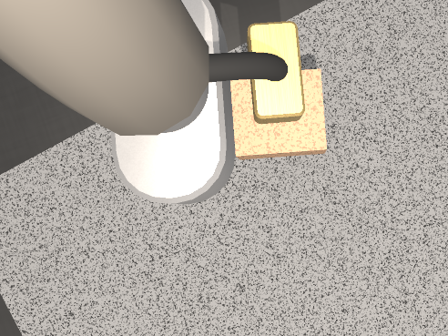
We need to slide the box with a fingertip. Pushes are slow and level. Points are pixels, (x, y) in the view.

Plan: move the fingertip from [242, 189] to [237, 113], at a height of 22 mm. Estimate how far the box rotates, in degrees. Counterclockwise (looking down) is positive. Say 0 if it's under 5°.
-41
